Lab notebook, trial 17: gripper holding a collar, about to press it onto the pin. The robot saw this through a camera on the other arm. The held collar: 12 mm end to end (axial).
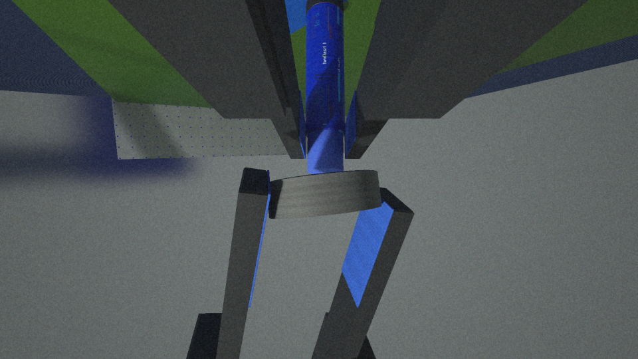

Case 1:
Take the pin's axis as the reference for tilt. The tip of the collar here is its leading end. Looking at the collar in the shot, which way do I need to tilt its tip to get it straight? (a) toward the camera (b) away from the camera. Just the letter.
b
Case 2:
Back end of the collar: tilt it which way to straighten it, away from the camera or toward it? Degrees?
Toward the camera, 4.7°
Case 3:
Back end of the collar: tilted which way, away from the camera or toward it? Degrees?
Away from the camera, 4.7°
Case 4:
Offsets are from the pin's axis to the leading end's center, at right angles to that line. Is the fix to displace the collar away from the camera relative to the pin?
Yes
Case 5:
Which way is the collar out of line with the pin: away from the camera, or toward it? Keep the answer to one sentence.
It is out of line toward the camera.
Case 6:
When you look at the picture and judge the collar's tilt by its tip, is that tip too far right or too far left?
The tip is too far left.
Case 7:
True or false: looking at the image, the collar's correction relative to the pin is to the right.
True
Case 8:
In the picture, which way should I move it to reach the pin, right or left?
right
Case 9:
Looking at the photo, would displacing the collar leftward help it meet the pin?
No
